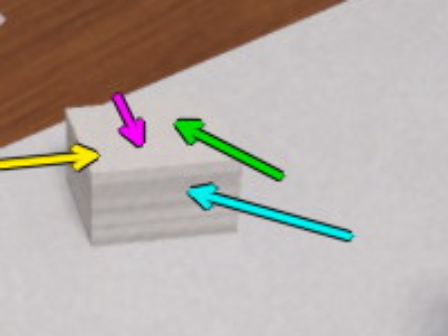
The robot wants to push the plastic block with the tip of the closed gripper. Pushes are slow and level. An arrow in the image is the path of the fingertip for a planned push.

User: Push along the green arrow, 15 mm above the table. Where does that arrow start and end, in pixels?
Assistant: From [279, 175] to [179, 124]

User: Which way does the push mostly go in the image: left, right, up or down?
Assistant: left

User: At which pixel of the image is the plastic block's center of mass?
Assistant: [149, 169]

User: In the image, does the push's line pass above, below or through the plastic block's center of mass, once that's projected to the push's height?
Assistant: Above it

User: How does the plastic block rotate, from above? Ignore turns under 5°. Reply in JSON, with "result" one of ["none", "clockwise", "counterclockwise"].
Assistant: {"result": "counterclockwise"}
